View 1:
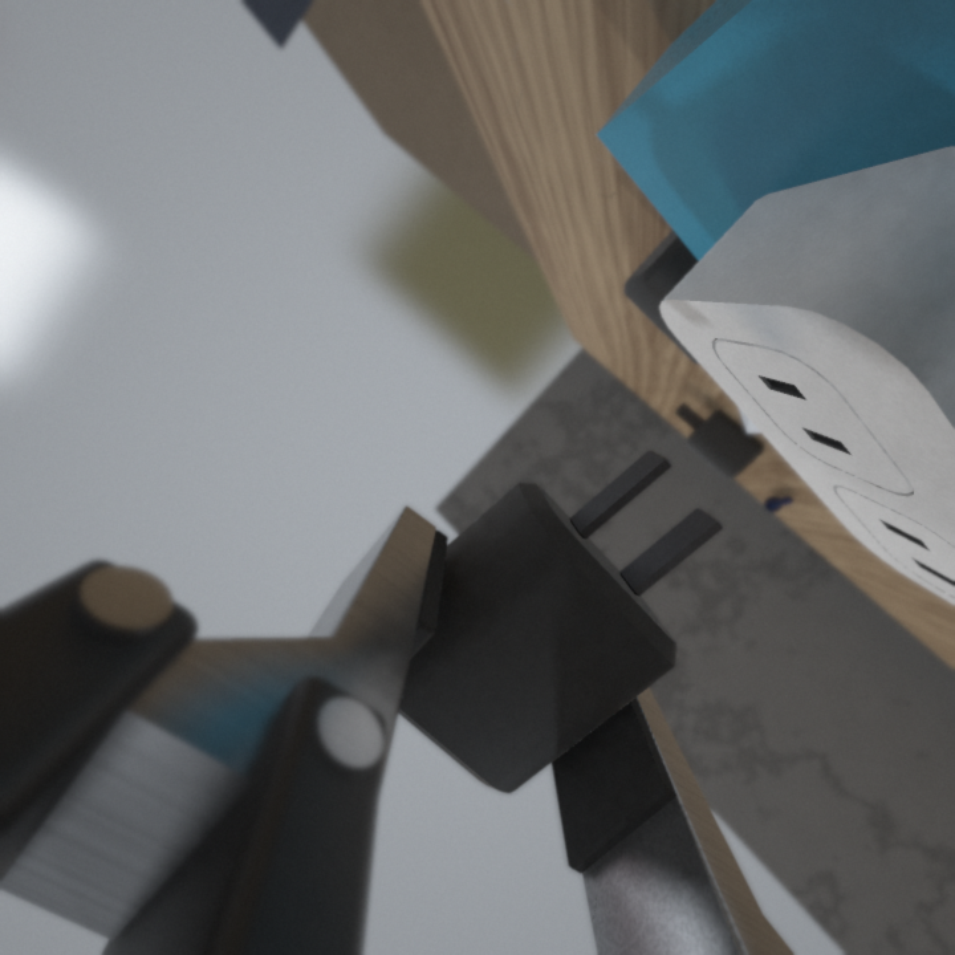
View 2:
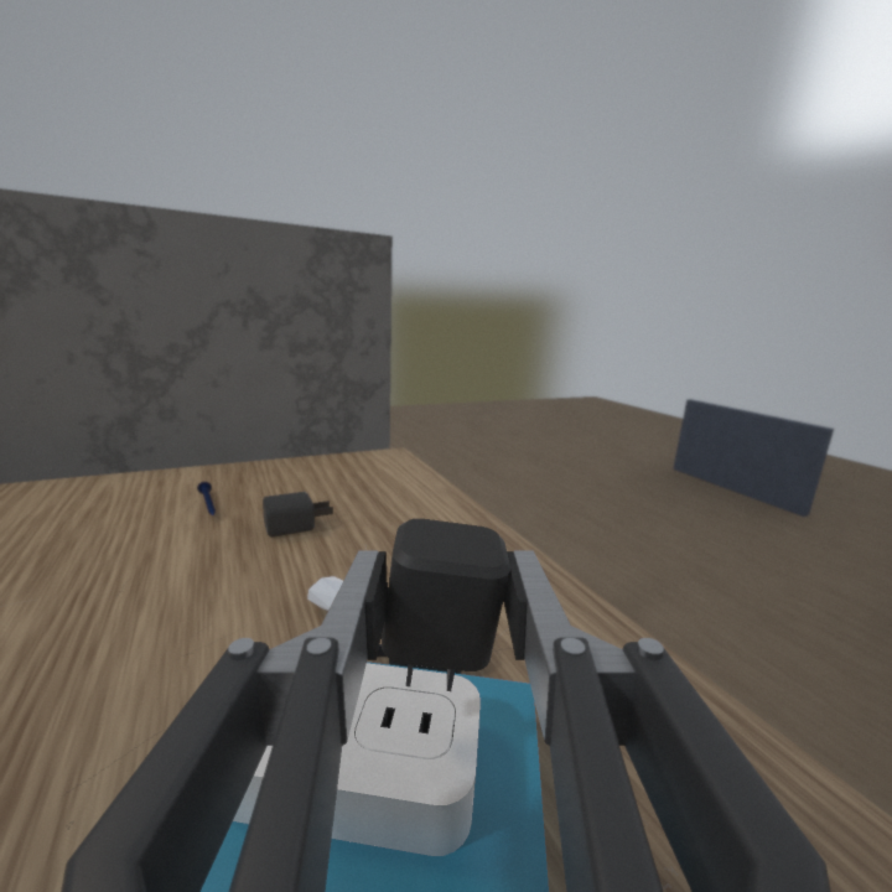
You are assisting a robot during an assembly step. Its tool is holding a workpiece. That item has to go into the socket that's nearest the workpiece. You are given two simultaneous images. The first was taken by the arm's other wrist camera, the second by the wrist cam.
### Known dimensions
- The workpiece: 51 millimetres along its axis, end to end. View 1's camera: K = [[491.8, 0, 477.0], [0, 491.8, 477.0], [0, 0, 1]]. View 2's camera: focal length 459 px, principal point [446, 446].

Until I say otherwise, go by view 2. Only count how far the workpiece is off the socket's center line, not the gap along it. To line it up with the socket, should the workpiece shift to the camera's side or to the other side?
the other side
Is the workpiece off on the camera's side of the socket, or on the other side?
the camera's side
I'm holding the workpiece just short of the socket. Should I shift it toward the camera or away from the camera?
I should shift it away from the camera.
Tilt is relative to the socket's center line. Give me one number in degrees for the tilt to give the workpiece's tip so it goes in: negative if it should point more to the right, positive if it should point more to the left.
-5.5°
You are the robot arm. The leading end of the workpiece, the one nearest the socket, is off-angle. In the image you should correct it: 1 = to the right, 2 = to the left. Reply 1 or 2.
1
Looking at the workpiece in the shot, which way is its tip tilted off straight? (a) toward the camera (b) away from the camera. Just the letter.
b
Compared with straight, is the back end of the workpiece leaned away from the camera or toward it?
Toward the camera
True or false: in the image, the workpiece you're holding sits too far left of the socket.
False
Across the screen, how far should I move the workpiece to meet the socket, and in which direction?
6.7 mm to the left
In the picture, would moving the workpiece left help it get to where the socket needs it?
Yes
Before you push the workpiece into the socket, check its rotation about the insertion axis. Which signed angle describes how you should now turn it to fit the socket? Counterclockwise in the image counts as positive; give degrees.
-7.1°
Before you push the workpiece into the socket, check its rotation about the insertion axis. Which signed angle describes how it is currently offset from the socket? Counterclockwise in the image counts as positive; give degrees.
+7.1°
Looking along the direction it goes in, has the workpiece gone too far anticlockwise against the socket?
Yes
